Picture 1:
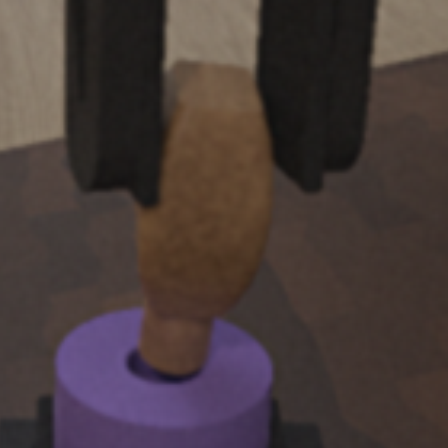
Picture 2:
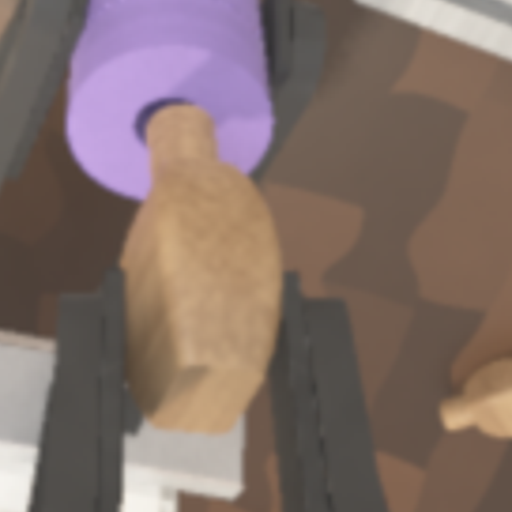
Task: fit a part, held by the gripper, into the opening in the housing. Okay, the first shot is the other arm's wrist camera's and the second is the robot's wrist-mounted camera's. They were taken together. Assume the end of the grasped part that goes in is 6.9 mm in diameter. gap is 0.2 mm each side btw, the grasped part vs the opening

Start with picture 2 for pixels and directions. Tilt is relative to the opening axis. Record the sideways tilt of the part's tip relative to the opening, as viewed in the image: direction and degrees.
Left, 3°

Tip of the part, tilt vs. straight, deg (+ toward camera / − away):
8°

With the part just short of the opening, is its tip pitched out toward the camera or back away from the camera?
Out toward the camera

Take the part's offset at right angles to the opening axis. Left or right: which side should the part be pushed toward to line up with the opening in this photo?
left

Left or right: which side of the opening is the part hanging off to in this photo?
right
